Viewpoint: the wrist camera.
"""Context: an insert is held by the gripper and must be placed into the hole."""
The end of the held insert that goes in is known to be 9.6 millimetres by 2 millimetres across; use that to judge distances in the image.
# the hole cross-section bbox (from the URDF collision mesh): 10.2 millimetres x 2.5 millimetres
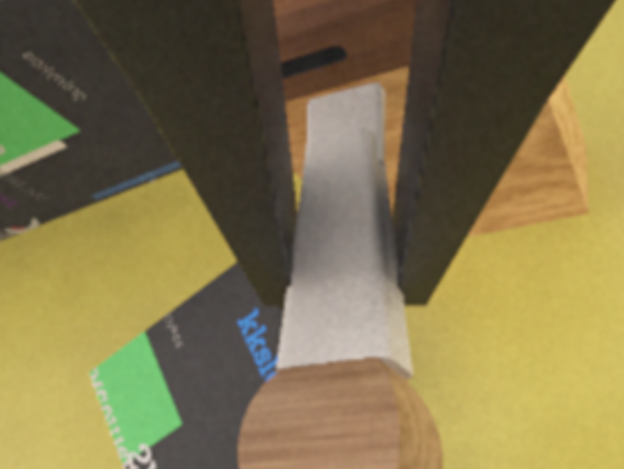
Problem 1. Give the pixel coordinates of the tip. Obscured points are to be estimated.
(345,95)
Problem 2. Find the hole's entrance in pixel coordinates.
(305,63)
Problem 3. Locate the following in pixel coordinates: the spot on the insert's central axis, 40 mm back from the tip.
(345,425)
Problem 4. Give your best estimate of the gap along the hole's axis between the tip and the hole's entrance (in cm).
0.36 cm
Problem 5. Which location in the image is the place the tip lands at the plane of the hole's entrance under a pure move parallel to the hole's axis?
(345,67)
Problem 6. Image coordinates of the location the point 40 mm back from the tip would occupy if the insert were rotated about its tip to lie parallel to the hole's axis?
(345,425)
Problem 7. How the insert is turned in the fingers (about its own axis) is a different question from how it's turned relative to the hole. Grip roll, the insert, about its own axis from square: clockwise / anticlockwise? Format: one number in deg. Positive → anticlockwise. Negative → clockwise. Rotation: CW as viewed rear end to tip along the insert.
22.8
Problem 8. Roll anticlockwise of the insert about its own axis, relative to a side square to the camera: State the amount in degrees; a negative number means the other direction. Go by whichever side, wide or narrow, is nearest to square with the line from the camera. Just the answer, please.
22.8
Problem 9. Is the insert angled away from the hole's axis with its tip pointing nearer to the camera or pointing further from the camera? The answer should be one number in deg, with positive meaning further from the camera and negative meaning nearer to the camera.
0.0
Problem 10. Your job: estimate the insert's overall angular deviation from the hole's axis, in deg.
0.0°
